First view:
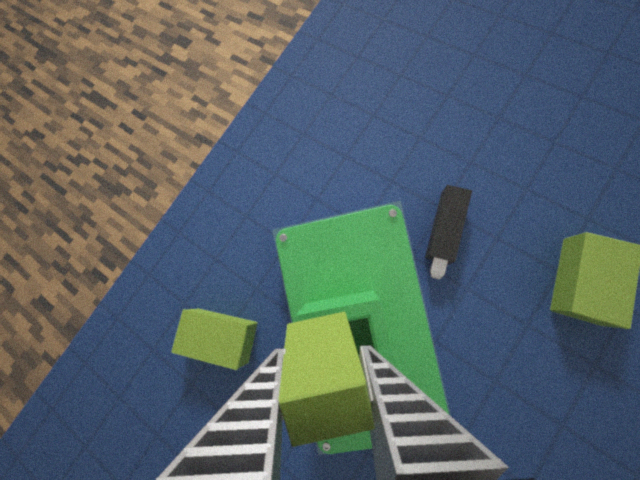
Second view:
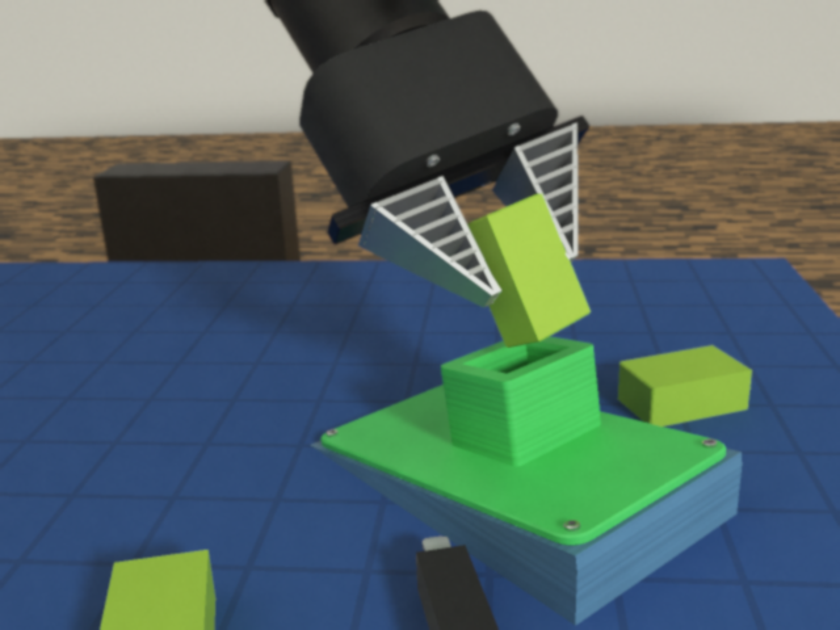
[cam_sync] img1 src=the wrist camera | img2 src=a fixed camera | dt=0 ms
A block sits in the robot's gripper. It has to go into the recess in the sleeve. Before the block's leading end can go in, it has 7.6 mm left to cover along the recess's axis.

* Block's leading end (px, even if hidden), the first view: (320, 334)
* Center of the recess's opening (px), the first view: (343, 343)
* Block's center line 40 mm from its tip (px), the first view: (326, 401)
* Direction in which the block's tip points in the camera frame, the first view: [-0.05, -0.22, 0.97]
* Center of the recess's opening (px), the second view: (516, 355)
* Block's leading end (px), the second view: (548, 330)
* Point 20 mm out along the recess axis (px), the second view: (509, 301)
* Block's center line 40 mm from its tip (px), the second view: (505, 225)
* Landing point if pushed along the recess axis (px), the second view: (551, 351)
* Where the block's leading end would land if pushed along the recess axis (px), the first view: (321, 329)
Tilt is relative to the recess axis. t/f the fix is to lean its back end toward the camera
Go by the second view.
true
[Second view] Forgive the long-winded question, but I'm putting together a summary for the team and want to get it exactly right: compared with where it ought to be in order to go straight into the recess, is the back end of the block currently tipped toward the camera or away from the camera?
Away
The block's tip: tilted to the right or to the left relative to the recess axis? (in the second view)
Right
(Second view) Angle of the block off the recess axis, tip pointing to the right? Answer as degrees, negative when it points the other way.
16
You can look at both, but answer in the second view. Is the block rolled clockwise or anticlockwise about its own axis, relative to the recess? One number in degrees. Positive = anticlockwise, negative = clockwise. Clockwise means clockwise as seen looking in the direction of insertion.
-1
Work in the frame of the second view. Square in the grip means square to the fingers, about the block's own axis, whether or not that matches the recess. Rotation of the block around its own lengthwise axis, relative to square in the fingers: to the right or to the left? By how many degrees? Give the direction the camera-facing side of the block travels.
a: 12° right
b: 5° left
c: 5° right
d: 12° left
a
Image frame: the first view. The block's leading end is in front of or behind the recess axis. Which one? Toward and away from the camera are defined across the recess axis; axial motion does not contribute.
In front
